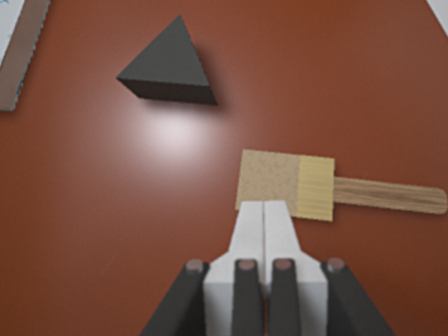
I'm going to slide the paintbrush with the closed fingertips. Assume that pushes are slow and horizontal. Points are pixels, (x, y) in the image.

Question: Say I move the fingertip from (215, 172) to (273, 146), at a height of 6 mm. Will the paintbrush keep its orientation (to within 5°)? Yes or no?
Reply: No
